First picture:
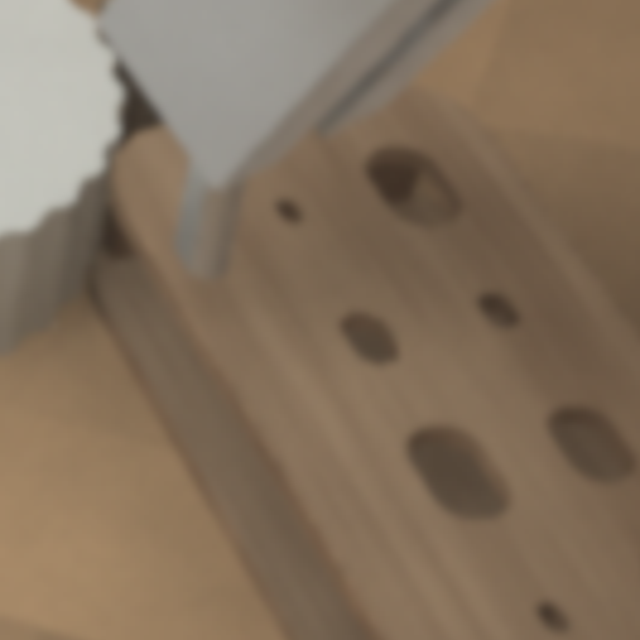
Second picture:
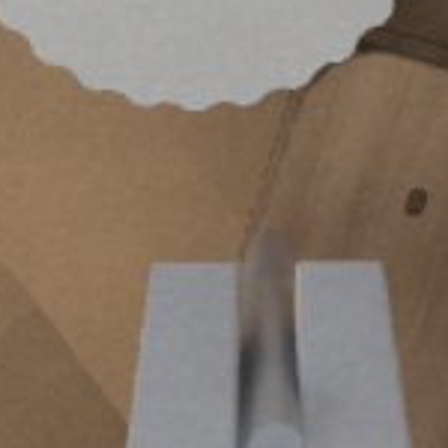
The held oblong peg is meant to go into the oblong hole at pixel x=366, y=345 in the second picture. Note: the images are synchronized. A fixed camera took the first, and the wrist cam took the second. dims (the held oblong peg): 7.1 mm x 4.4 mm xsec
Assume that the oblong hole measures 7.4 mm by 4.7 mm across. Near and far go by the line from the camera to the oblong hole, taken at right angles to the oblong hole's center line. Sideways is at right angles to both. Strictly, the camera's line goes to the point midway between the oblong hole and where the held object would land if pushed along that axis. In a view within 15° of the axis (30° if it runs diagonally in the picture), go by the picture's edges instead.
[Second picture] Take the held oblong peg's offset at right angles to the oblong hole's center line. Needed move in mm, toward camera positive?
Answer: -15 mm

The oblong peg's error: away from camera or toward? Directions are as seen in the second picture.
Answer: Toward the camera.

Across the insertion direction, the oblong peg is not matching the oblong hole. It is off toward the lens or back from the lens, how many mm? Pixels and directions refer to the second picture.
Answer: Toward the lens, 15 mm.

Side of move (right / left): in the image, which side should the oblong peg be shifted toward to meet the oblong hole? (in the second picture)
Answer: Right

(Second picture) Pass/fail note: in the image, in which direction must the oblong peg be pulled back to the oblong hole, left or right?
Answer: Right

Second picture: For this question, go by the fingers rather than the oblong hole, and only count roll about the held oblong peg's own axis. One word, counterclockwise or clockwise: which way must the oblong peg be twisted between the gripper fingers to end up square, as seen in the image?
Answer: counterclockwise

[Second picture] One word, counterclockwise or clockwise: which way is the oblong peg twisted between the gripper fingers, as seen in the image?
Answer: clockwise
